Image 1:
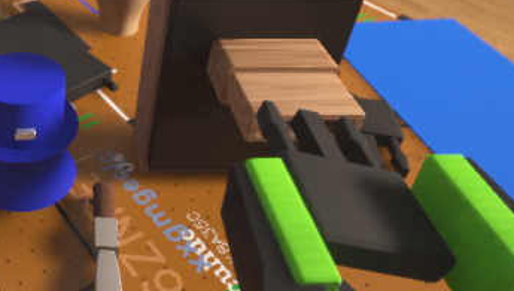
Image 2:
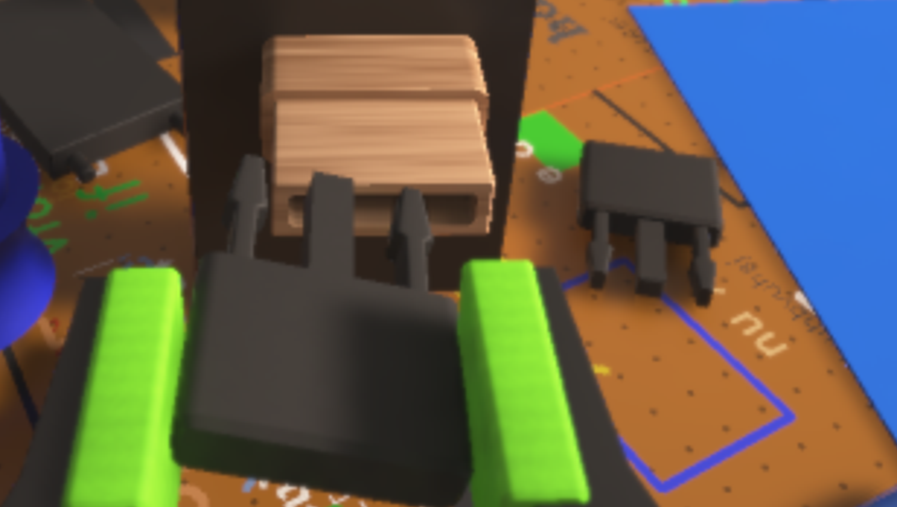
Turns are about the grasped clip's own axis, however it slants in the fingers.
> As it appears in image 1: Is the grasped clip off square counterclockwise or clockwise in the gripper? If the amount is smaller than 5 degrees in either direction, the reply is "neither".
clockwise

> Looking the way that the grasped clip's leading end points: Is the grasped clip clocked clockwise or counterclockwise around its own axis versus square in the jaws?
clockwise
